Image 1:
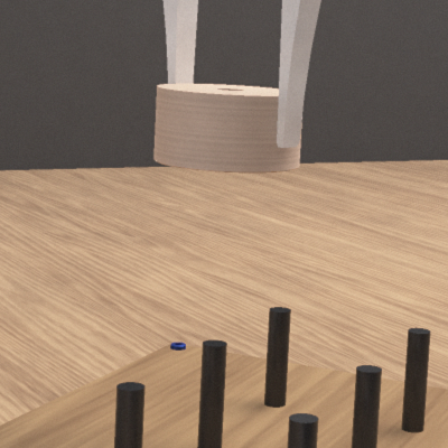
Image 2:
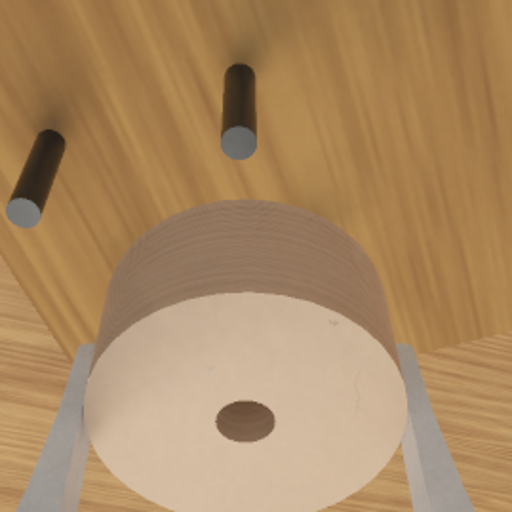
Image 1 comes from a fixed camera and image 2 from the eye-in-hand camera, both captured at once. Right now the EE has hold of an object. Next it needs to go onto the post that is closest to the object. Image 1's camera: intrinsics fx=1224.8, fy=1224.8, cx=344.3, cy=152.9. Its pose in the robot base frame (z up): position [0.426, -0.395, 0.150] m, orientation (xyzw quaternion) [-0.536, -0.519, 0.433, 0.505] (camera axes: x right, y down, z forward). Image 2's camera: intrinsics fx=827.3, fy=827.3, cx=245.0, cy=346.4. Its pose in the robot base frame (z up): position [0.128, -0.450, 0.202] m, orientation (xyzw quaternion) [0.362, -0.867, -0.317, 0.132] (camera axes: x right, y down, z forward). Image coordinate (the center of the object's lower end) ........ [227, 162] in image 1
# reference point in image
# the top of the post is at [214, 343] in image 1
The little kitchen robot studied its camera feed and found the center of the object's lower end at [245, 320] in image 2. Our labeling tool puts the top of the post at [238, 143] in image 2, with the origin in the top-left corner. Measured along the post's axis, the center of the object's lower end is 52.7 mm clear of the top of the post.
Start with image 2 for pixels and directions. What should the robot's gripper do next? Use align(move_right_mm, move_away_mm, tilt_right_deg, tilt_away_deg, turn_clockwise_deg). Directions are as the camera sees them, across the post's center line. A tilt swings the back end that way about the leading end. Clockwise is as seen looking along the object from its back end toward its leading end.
align(-1.3, -2.6, 0, 0, 0)
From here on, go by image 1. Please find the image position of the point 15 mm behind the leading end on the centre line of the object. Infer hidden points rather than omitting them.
[229, 111]
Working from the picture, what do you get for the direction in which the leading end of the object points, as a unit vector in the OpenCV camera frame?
[-0.06, 0.99, 0.11]
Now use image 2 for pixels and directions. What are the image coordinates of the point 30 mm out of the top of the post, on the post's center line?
[237, 224]
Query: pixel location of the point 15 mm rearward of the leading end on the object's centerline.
[245, 389]
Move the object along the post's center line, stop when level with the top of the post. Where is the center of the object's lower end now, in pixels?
[245, 155]
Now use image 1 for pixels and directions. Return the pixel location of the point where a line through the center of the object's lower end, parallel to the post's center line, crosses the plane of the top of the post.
[218, 340]
